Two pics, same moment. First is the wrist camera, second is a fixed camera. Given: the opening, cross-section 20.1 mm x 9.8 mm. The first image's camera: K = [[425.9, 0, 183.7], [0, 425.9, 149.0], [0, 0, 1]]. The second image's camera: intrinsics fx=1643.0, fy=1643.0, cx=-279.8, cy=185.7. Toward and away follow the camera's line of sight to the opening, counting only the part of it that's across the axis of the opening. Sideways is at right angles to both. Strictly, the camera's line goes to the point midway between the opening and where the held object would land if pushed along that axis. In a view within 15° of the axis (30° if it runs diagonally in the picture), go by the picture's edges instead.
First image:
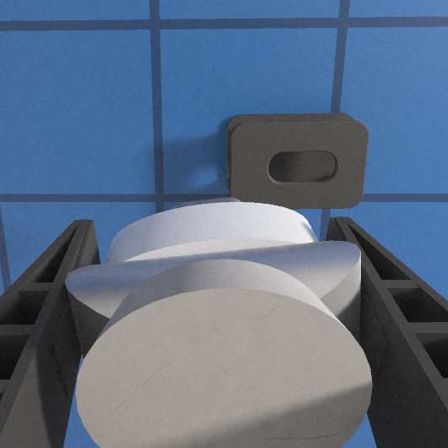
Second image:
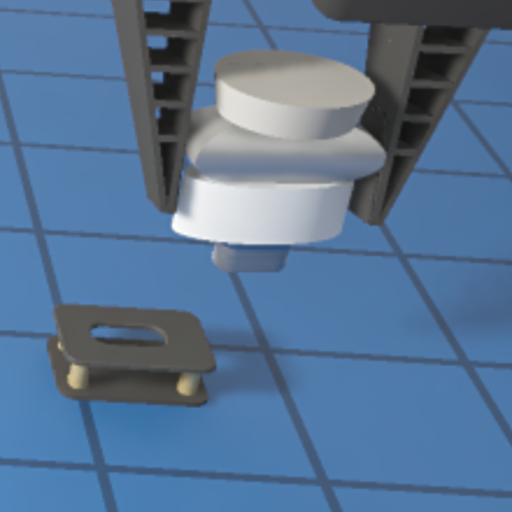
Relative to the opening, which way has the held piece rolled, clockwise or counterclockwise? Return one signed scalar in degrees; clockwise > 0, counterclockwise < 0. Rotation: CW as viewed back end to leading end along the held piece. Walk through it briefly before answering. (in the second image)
Across its leading end, its midline runs from [214, 264] to [281, 264]
Matched to the opening, that would run from [213, 262] to [282, 266]
So it's rolled about 6° counterclockwise
Answer: -6
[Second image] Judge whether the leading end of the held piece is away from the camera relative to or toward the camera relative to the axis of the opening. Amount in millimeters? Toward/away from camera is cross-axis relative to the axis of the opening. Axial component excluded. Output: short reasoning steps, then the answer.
The second image: leading end at [247, 264], opening at [128, 334]
The first image: leading end at [207, 214], opening at [302, 167]
Let g be the gap along the axis, d the offset away from the second image's camera, and s the offset to the right in the second image
s ≈ 25.6 mm
In the second image it looks 25.5 mm out along the axis: 0.84 g + 0.55 d - 0.02 s = 25.5
In the first image it looks -26.2 mm across the axis (right is positive): -0.85 d - 0.53 s = -26.2
Solving: g = 21.2 mm, d = 14.9 mm
Answer: Away, 14.9 mm
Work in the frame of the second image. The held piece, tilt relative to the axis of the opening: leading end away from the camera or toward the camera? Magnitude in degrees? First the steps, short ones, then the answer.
Leading end at [247, 264]
50 mm back along its center line: [289, 95]
If it were straight, that would be at [291, 97]
The difference has a component of 1.9 px away from the camera
At about 1.65 px/mm, that's 1.9 / 1.65 = 1.2 mm
Its back end leans asin(1.2 / 50) = 1° that way, so its leading end points toward the camera
Answer: Toward, 1°
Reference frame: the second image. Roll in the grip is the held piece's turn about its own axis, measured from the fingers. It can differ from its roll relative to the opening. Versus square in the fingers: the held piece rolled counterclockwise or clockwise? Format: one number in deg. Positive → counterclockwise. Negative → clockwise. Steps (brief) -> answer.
Across its leading end, its midline runs from [214, 264] to [281, 264]
Square in the fingers, that would run from [213, 262] to [282, 266]
So it's rolled about 6° counterclockwise
Answer: 6
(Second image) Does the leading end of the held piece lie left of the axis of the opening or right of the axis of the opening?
Right
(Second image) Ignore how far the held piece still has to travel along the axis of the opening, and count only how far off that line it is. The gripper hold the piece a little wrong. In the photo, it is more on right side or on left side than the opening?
Right side
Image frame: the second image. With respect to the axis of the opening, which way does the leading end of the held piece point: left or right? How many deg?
Right, 1°
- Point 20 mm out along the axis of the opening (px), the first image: [321, 192]
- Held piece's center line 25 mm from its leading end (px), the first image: [212, 270]
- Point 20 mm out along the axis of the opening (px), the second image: [142, 272]
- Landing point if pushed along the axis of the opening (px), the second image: [230, 329]
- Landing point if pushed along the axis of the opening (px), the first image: [205, 185]
